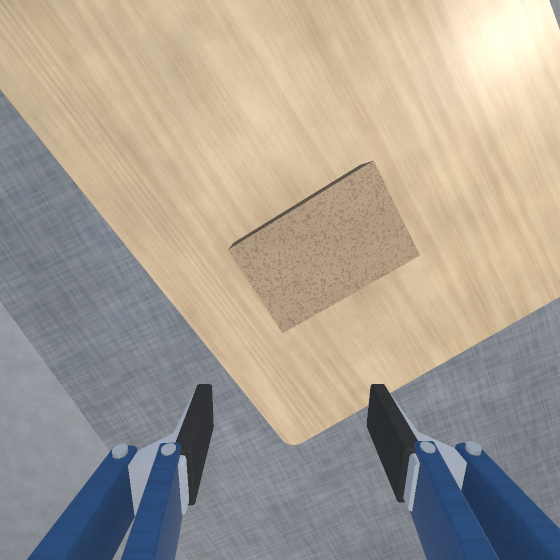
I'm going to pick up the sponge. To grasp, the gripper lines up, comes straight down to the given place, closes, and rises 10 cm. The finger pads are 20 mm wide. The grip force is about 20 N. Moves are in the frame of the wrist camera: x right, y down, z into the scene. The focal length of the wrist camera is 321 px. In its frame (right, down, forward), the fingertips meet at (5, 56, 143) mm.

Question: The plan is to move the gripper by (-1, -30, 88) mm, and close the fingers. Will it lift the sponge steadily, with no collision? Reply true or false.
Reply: false

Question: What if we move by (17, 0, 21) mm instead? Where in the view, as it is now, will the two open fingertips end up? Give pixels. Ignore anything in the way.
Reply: (256, 389) and (390, 389)

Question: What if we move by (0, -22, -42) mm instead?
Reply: (185, 388) and (404, 388)

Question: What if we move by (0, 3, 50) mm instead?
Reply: (230, 378) and (345, 378)

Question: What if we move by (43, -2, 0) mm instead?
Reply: (311, 400) and (465, 400)
